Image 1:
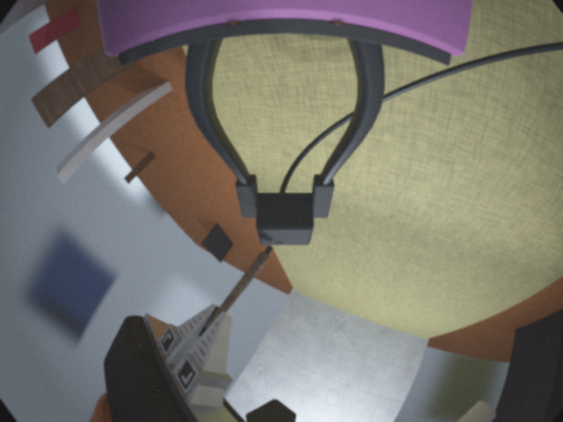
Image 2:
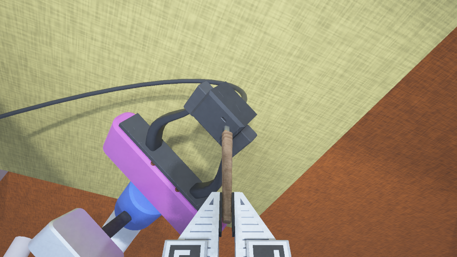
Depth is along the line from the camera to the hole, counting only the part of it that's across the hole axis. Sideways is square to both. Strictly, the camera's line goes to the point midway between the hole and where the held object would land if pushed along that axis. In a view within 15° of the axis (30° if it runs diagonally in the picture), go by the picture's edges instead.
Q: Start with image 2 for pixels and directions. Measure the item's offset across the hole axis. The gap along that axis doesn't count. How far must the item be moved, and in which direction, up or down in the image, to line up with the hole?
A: 4.8 mm up
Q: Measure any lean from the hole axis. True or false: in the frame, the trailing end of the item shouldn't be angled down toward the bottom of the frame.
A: True
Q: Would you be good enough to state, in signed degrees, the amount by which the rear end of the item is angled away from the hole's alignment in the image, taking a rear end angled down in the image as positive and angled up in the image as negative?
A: +33°
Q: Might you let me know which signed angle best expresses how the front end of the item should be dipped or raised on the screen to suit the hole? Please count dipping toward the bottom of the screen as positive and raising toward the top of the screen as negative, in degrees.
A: +33°
